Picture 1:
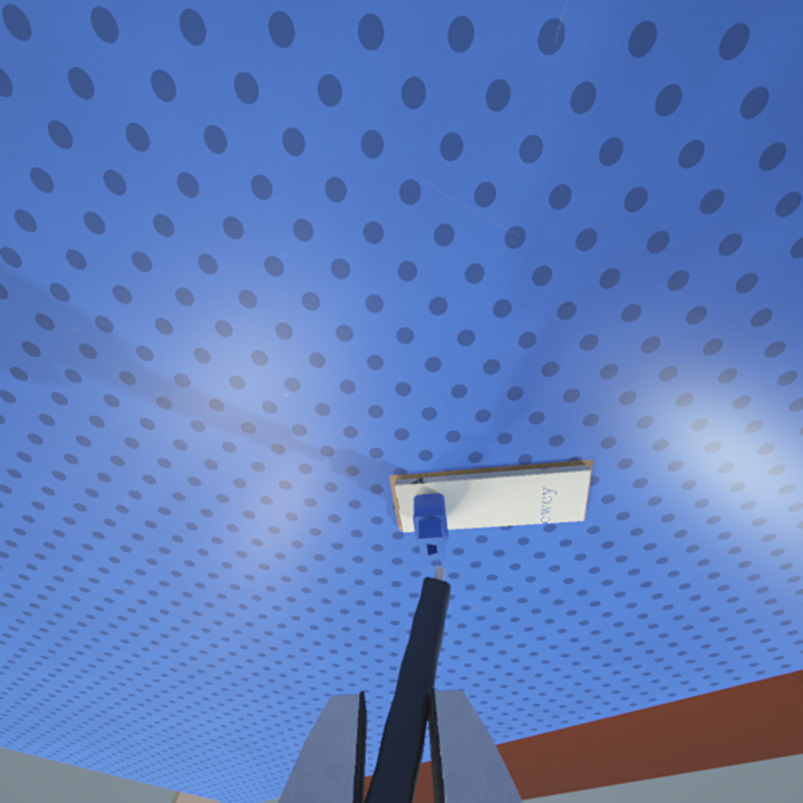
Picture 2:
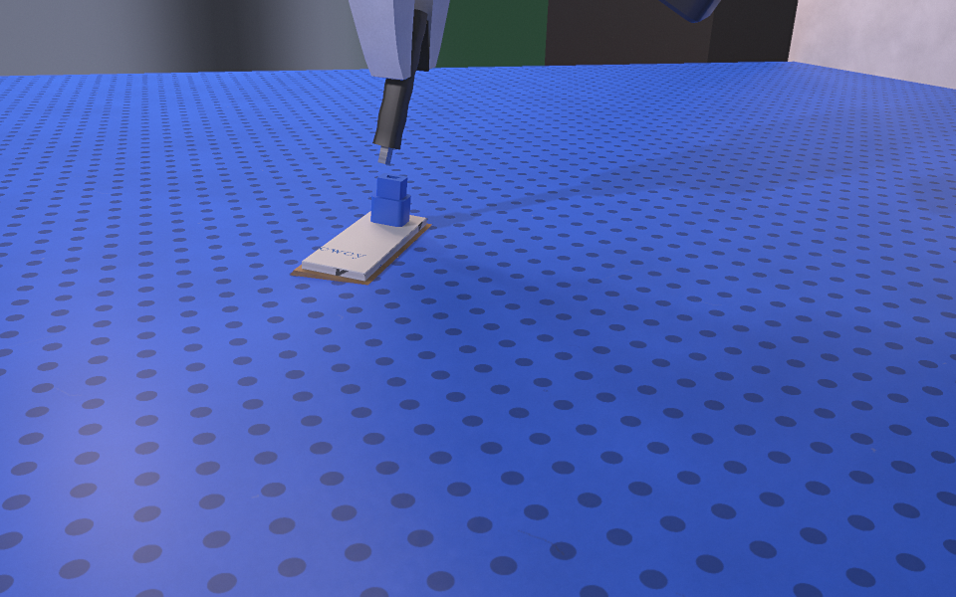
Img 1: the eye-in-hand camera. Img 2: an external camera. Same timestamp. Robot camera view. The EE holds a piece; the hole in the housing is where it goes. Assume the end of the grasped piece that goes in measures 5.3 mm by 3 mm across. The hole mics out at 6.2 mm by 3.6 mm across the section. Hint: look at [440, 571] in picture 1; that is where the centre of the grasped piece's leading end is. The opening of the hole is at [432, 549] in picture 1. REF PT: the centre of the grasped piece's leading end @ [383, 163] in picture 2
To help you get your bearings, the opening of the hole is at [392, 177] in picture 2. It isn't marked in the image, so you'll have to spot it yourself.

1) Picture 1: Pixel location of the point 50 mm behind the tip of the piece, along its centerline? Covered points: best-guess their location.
[397, 769]
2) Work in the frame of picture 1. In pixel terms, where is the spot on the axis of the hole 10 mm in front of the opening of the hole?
[433, 575]
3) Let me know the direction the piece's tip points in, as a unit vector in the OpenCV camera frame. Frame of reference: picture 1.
[0.28, -0.39, 0.88]
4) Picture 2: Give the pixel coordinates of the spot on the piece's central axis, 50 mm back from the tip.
[407, 45]
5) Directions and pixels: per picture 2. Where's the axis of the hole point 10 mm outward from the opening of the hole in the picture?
[393, 154]
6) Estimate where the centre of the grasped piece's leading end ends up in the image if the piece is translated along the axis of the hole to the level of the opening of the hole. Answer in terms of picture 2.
[382, 176]
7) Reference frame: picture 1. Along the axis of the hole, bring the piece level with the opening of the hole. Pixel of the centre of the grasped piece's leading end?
[439, 556]
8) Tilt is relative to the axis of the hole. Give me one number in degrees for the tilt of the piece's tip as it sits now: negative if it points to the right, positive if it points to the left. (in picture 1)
-14°
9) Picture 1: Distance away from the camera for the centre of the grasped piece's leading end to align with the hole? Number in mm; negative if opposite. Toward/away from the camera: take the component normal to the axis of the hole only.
-3.8
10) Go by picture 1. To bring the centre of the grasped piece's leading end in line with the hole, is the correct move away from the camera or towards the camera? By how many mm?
towards, 3.8 mm
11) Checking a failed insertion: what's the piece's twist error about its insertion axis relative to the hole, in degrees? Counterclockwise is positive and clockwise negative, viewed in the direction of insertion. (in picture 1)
-8°
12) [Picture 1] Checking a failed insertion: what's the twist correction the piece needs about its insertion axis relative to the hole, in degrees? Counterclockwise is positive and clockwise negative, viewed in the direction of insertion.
8°
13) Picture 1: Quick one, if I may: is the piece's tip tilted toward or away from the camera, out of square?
Away
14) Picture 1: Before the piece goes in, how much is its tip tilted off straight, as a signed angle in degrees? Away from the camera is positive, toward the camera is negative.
+4°
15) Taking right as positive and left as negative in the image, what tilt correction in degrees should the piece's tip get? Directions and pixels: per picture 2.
9°
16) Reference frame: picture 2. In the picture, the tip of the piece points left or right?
left
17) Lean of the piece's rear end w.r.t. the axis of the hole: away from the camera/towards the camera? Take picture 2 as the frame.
away
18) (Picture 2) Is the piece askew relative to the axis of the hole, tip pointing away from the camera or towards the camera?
towards
